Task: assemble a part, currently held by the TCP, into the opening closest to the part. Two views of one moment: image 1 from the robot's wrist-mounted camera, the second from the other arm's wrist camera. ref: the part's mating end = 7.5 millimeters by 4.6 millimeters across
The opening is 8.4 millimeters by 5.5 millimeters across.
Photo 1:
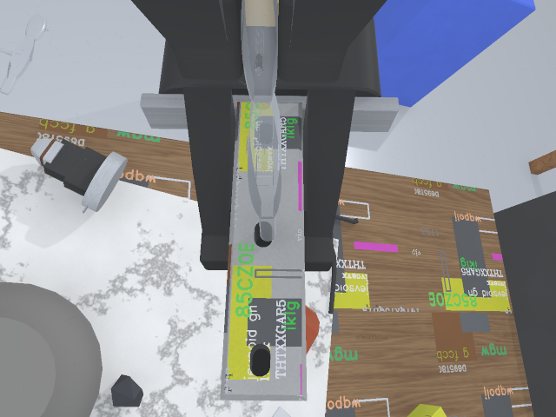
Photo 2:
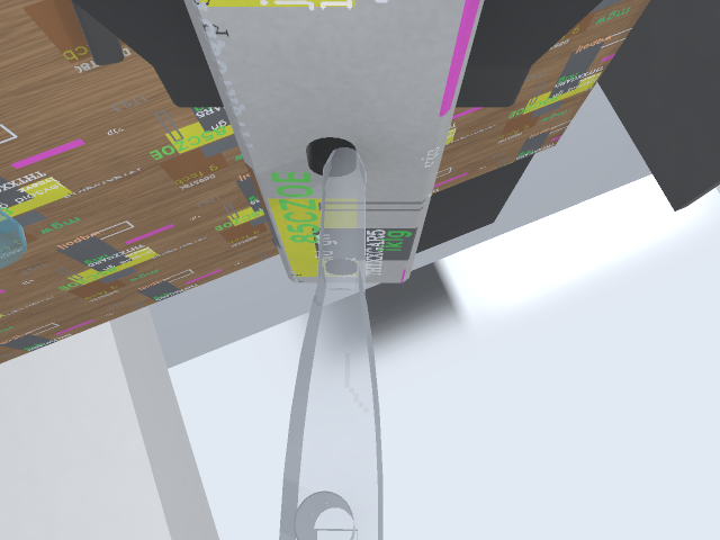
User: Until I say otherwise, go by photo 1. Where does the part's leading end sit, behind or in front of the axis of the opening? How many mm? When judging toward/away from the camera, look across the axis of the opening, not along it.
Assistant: 0.1 mm in front
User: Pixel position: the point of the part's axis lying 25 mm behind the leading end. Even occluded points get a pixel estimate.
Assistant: (266, 188)
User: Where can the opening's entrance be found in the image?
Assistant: (263, 234)
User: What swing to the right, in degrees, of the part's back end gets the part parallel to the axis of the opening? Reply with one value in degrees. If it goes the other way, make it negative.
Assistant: 0
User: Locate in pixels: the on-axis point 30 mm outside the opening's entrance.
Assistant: (261, 191)
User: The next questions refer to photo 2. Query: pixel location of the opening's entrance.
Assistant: (331, 158)
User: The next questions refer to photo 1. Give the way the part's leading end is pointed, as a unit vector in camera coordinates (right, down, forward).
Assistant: [0.00, 0.51, 0.86]
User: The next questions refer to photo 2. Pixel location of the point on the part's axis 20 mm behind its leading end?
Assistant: (340, 332)
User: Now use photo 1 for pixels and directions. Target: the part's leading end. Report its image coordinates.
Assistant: (268, 233)
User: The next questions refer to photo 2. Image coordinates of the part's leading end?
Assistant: (345, 162)
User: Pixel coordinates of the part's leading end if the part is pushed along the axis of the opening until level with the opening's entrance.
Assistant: (345, 158)
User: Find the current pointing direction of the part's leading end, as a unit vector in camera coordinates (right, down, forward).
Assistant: [0.01, -0.89, 0.45]
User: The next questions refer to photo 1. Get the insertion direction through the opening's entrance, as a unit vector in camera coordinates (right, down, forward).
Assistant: [-0.01, 0.40, 0.92]
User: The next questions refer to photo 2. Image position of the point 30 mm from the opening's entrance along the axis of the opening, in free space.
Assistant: (326, 440)
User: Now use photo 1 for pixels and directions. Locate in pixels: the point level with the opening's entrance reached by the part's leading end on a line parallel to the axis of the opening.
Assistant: (268, 234)
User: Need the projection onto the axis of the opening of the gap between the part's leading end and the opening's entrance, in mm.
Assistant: 0.5
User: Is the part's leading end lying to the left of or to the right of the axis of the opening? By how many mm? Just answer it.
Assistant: 1.5 mm right
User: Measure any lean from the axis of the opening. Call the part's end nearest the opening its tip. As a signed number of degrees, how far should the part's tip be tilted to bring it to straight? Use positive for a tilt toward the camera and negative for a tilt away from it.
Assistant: -7°
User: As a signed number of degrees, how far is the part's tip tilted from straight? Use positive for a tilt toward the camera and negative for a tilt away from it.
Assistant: +7°
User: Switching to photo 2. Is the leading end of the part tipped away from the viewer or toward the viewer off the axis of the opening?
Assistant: away
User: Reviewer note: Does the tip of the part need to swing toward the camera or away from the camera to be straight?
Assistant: The tip needs to swing 7° toward the camera.
